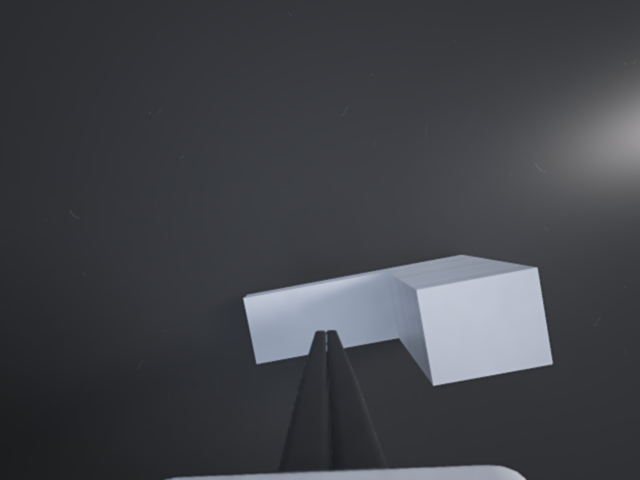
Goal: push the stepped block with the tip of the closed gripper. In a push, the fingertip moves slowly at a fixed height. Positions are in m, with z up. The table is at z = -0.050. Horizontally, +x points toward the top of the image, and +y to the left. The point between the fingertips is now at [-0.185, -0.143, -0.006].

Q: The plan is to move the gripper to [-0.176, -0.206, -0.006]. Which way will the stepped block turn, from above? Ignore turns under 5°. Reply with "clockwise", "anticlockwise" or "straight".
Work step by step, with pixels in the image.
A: The push goes from [326, 338] to [442, 322].
In the image, it goes mostly right.
The center of mass is at [418, 309]. Projected to the push's height, it's at [432, 319].
The push's line passes through the center of mass.
Pushing right, through the center of mass, slides it with almost no turn.
Answer: straight

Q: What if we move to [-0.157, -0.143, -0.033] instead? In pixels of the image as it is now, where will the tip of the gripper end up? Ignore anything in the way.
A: [325, 277]

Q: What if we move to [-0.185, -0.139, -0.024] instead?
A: [318, 326]

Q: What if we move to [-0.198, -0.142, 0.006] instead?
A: [324, 375]

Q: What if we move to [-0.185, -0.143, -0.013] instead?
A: [326, 333]

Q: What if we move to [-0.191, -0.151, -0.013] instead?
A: [340, 343]

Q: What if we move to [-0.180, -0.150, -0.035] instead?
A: [335, 312]

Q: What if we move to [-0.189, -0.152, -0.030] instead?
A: [339, 328]
